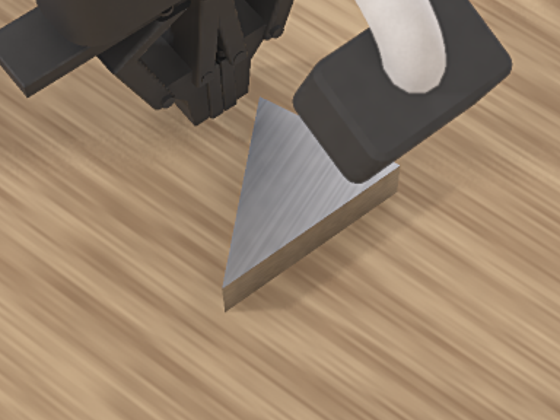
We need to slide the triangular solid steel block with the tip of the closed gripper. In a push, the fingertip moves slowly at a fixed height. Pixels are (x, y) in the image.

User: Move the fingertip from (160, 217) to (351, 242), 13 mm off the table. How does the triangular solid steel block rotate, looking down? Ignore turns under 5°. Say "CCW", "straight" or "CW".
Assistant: CCW
